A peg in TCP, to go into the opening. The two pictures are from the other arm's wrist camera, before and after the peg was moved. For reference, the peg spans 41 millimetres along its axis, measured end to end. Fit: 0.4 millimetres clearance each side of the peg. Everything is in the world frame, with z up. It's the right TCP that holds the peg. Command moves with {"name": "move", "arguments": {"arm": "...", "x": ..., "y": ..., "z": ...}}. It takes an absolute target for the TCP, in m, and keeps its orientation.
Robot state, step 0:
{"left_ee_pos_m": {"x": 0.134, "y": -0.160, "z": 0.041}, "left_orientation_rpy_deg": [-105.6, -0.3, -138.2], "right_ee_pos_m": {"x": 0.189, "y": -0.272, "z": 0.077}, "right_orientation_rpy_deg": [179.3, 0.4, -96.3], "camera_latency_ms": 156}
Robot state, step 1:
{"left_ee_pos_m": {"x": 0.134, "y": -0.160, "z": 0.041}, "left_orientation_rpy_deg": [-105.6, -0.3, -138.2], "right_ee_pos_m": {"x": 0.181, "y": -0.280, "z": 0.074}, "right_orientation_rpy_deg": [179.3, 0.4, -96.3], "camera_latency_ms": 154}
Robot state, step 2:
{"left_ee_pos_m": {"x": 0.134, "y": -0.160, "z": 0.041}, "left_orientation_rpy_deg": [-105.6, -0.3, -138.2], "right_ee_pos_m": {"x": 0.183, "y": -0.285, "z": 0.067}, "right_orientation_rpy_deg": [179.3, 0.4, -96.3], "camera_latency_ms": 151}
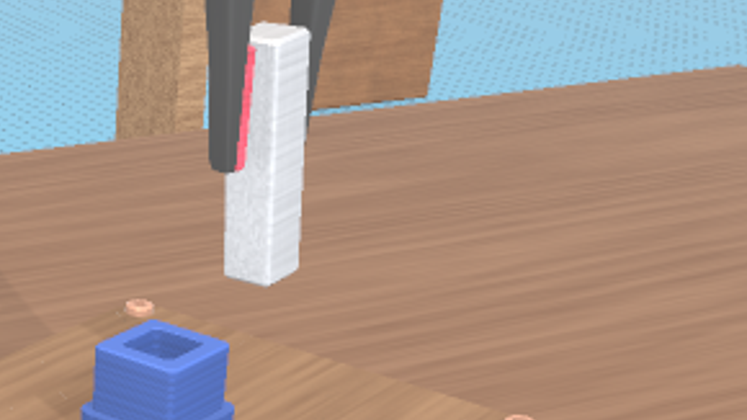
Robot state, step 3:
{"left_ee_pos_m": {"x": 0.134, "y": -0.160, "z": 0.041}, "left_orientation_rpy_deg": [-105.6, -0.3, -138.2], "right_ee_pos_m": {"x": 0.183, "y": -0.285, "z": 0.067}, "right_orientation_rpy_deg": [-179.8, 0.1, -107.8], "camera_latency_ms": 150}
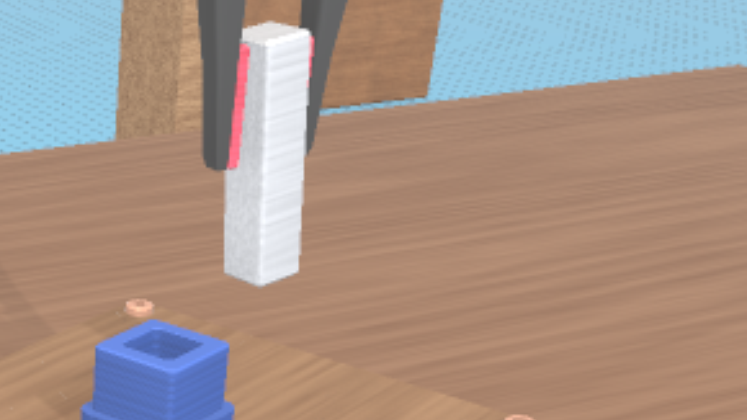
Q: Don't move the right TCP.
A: {"name": "move", "arguments": {"arm": "right", "x": 0.183, "y": -0.285, "z": 0.067}}

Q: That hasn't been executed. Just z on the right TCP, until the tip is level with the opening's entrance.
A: {"name": "move", "arguments": {"arm": "right", "x": 0.183, "y": -0.285, "z": 0.058}}

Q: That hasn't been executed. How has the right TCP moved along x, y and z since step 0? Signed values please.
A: {"x": -0.006, "y": -0.013, "z": -0.010}
